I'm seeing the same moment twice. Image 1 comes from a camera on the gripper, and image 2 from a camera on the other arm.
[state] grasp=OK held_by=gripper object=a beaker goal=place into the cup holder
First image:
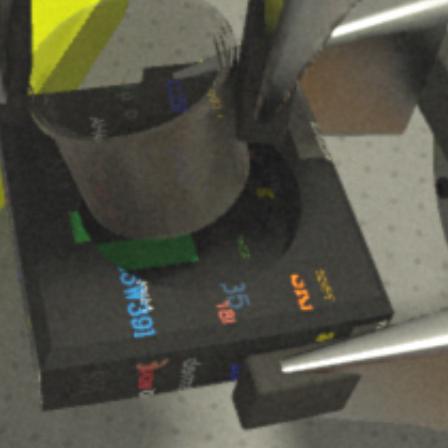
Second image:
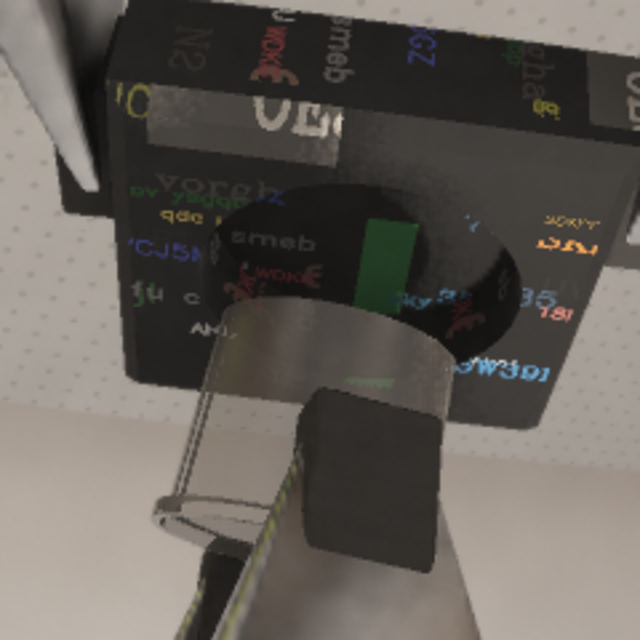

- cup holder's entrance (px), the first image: (189, 195)
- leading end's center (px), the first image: (165, 172)
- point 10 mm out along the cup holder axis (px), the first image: (195, 157)
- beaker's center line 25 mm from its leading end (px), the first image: (128, 63)
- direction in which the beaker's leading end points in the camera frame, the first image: [0.24, 0.70, 0.67]
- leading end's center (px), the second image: (338, 343)
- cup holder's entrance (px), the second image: (359, 290)
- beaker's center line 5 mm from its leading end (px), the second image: (329, 383)
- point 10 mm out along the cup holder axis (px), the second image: (352, 361)
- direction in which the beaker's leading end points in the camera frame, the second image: [0.21, -0.90, 0.37]
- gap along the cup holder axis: 5.0 mm
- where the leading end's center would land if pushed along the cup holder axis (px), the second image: (342, 308)
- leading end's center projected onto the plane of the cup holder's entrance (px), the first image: (163, 191)
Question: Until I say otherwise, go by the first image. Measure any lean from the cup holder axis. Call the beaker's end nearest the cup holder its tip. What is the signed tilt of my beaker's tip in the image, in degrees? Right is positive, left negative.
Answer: 17°
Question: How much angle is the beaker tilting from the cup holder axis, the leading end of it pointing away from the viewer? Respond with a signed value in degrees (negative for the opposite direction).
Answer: 0
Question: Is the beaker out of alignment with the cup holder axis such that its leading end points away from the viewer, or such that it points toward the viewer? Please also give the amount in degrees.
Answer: 0°
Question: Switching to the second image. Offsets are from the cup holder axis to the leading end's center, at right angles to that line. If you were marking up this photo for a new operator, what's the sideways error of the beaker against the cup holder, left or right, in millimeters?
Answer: Left, 1.8 mm
